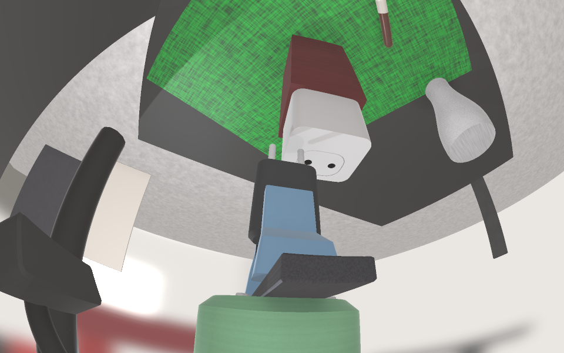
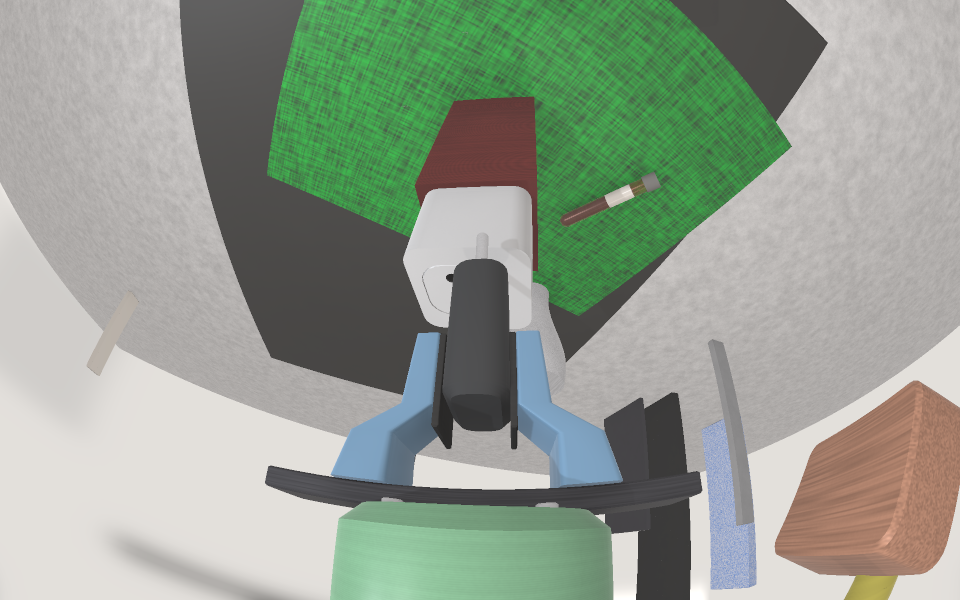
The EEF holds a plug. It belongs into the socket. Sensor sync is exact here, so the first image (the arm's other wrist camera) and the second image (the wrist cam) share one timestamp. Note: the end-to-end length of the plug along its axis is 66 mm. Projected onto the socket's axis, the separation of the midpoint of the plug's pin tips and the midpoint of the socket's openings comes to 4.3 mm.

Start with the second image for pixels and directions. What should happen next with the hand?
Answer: Tilt the plug's tail end 4 degrees left, pivoting on its tip. Shift the plug 9.2 mm left and 32.2 mm away from the camera. Then push it straight in.

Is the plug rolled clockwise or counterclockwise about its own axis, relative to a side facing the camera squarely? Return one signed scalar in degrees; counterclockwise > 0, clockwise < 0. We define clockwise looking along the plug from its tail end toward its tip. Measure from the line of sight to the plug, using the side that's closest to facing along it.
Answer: 6
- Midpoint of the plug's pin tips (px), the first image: (286, 148)
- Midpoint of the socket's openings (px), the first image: (319, 164)
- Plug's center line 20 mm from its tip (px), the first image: (286, 171)
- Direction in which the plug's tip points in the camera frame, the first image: [0.03, -0.78, 0.62]
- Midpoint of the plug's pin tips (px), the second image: (484, 253)
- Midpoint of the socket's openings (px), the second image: (456, 291)
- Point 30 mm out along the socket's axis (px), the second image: (445, 346)
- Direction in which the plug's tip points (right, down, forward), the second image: [0.03, -0.78, 0.62]
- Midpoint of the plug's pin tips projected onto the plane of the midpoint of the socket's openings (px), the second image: (485, 246)
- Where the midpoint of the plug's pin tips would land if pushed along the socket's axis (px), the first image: (287, 143)
